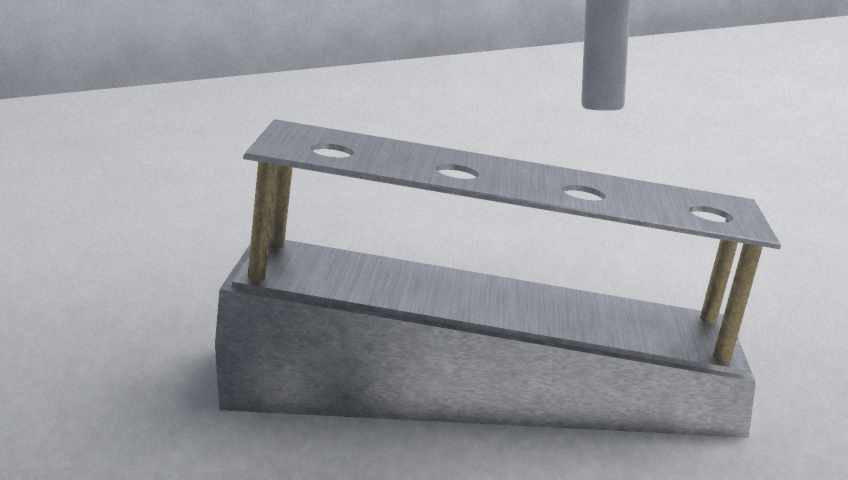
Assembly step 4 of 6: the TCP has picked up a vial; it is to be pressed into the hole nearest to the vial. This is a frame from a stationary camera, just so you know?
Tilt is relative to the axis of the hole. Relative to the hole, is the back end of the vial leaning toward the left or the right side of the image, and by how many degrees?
Toward the left side, 9.1 degrees
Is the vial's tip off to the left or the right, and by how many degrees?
The right, 9.1°
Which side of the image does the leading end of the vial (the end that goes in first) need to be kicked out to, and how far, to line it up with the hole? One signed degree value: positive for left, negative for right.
9.1°
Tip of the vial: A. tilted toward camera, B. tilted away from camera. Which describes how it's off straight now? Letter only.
A
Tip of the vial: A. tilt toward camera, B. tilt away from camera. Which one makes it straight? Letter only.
B
